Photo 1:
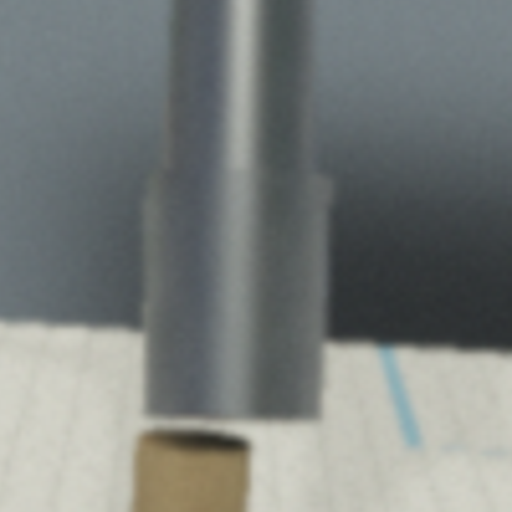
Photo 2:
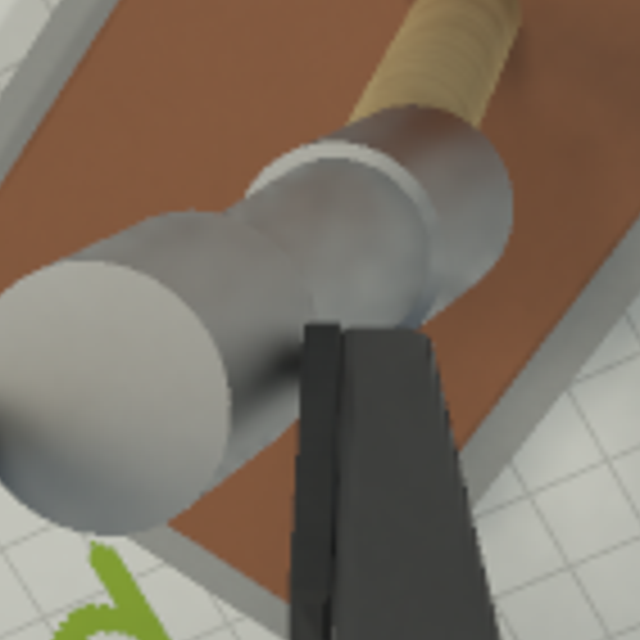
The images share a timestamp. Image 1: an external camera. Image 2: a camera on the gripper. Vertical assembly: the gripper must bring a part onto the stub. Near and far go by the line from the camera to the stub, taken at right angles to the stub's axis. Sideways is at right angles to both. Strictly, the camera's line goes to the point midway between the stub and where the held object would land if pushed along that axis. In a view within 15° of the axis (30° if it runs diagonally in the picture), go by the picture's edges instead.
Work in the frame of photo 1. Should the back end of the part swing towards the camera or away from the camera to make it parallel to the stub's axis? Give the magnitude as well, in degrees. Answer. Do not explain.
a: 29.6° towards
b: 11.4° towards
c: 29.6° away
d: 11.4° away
b
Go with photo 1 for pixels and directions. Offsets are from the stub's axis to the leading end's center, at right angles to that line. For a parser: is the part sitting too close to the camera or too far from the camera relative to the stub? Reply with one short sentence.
It is too close to the camera.
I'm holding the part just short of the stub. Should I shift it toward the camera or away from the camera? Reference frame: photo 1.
I should shift it away from the camera.
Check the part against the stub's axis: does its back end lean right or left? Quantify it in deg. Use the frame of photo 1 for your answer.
2.0° left
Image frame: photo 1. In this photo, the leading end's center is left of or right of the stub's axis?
right
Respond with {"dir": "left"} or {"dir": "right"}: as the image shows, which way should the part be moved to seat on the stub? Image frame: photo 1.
{"dir": "left"}
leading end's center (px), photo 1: (232, 420)
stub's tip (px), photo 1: (194, 440)
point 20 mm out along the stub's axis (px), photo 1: (207, 211)
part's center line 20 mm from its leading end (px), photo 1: (238, 188)
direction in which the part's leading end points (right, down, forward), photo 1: [-0.03, 1.00, 0.06]
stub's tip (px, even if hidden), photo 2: (378, 199)
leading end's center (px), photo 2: (416, 202)
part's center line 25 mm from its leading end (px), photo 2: (322, 260)
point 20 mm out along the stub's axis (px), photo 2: (335, 287)
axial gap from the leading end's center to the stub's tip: 2 mm
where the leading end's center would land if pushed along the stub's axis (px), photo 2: (420, 194)
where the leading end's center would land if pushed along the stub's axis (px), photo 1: (230, 445)
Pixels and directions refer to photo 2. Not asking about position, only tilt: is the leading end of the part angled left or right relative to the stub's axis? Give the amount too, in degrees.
10.2° right
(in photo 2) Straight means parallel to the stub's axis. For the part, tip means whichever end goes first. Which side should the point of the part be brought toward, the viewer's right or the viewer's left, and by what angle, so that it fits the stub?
The viewer's left, 10.2°
